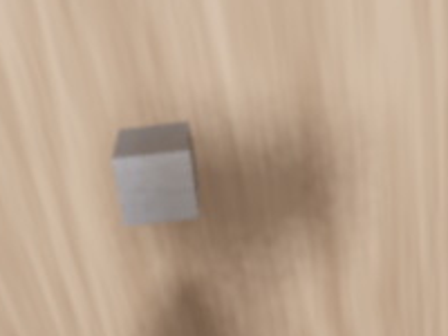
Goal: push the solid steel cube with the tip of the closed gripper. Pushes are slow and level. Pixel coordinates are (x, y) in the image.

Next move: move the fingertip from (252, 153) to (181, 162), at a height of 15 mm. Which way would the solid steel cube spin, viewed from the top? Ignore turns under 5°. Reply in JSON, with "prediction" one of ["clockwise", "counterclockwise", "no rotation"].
{"prediction": "counterclockwise"}
